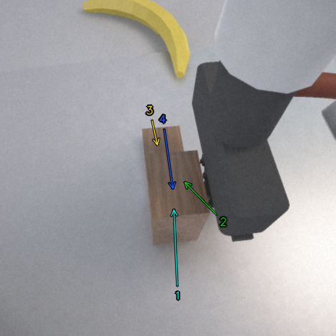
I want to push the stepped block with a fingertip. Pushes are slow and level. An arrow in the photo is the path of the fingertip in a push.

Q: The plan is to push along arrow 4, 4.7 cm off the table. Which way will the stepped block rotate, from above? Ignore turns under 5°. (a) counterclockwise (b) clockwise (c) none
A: c

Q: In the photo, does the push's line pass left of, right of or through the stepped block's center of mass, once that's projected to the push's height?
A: Through it

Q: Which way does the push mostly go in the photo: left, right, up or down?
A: down

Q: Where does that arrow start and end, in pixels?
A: From (164, 129) to (172, 188)
